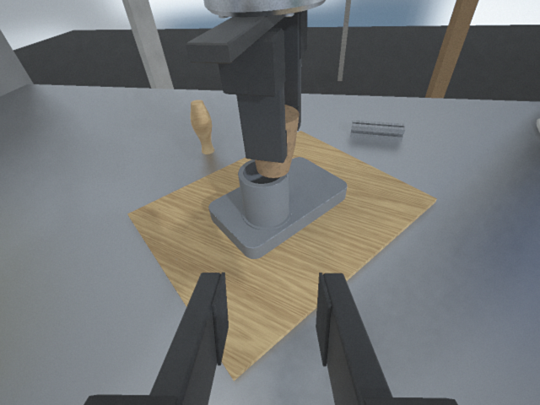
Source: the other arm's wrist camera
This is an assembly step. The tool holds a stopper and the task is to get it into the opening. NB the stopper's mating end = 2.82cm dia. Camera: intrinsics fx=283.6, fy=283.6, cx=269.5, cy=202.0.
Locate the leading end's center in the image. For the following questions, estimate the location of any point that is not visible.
(273, 168)
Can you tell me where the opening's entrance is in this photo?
(263, 171)
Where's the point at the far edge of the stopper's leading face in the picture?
(272, 159)
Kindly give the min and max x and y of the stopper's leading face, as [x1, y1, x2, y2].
[256, 159, 289, 177]
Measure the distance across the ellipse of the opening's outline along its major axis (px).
40
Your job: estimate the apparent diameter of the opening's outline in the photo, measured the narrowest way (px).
24
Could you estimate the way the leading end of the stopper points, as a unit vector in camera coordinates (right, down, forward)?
[0.00, 0.76, 0.65]
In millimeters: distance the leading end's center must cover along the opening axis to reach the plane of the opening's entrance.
8 mm
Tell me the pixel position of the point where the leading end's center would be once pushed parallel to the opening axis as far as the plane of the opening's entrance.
(273, 177)
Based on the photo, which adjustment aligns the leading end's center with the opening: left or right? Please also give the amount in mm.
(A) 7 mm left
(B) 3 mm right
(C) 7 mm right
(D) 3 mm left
A
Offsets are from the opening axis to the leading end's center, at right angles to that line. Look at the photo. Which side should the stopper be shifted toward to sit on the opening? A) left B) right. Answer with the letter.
A
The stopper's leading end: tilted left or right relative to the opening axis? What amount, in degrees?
3.3° left
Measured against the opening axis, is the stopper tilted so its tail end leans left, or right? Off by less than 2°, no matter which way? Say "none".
right
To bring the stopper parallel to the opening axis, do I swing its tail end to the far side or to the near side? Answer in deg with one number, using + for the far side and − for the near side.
-1.6
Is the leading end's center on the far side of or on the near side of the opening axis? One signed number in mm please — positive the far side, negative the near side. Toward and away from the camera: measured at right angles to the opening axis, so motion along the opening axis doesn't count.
-8
